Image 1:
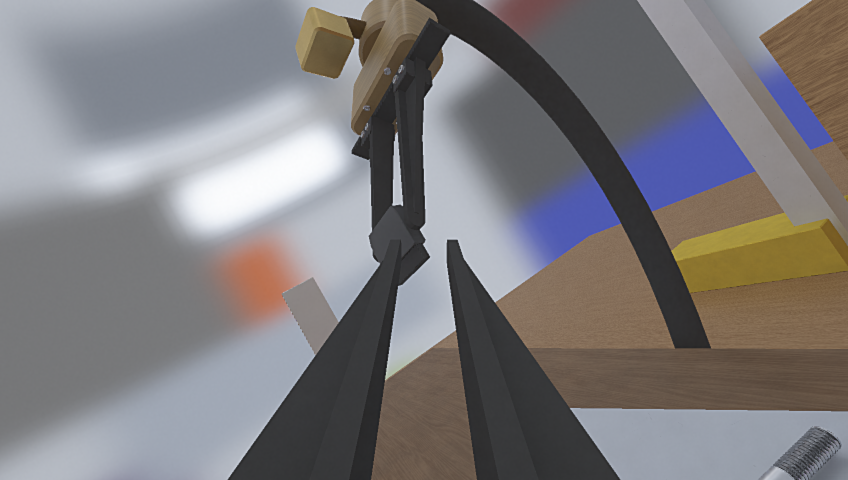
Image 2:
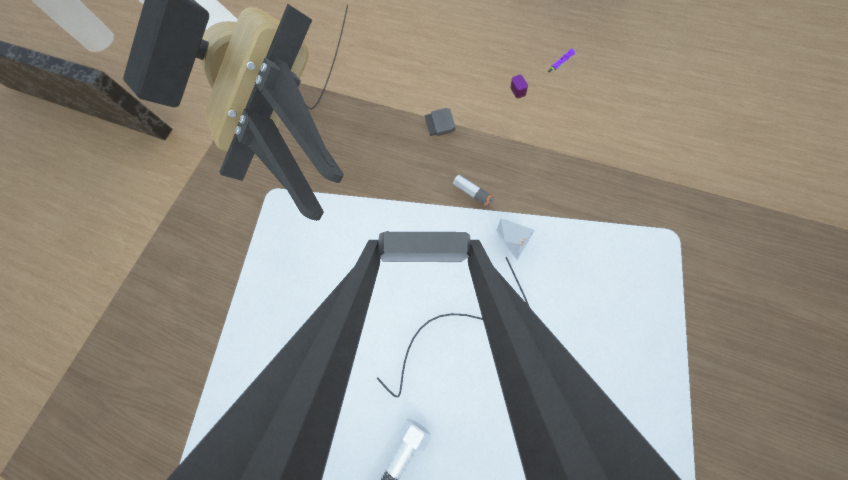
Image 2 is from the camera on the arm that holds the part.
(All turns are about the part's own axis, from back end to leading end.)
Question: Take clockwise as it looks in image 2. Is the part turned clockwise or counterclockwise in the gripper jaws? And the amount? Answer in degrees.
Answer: Counterclockwise, 0.2°
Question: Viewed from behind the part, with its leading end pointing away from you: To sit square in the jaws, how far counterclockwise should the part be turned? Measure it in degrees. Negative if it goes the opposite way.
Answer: -0.2
